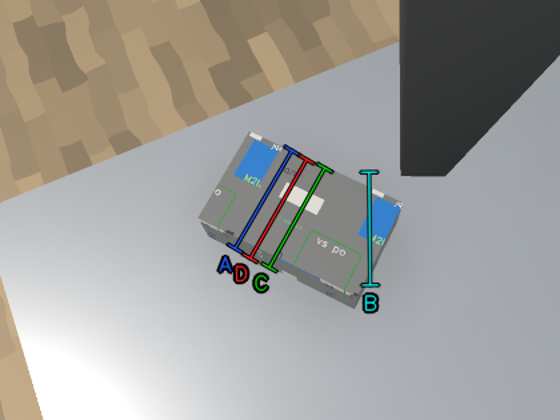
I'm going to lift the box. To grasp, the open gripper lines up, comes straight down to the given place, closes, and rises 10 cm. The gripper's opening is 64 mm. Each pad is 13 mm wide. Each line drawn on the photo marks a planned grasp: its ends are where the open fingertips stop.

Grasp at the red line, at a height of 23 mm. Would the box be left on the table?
No
